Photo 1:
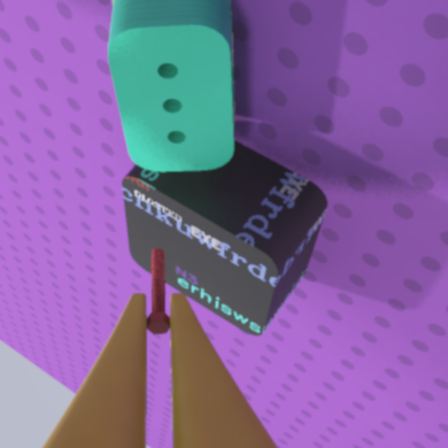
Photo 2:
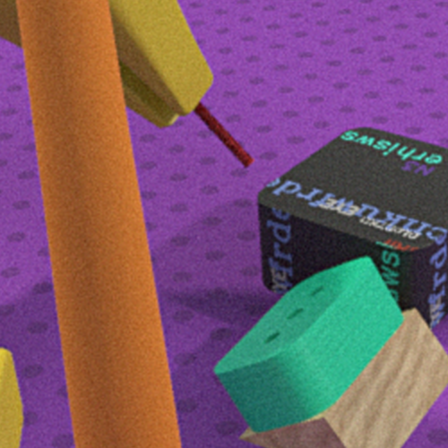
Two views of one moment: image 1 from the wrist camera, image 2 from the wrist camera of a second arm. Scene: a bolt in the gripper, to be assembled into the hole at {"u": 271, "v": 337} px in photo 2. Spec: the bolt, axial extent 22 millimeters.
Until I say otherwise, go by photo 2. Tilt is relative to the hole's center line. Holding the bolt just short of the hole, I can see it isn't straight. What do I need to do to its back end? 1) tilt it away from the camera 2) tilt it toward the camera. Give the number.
1
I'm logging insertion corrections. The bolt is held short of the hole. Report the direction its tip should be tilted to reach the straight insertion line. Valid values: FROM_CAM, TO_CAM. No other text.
TO_CAM
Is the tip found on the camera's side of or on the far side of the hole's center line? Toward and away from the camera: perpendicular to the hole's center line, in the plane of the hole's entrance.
Far side
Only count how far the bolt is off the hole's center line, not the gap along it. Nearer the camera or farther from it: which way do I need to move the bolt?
Nearer the camera.
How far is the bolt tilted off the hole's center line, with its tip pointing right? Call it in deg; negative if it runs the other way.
12
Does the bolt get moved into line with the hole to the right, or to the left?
left
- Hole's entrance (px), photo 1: [167, 71]
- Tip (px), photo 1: [158, 252]
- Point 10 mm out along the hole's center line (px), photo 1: [165, 104]
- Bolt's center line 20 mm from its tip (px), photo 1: [158, 319]
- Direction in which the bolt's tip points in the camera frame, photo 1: [-0.01, -0.74, 0.67]
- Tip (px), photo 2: [249, 163]
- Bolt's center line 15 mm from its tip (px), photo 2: [204, 115]
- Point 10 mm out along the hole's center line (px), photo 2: [248, 300]
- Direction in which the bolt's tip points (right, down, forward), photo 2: [0.66, 0.66, 0.35]
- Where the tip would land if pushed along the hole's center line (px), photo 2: [324, 288]
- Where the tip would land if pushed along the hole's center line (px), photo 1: [165, 136]
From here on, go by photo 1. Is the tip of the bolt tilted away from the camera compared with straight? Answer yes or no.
yes
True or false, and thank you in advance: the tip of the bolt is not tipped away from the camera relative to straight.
False
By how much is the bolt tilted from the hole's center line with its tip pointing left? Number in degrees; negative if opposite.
3
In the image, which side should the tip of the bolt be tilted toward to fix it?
Right
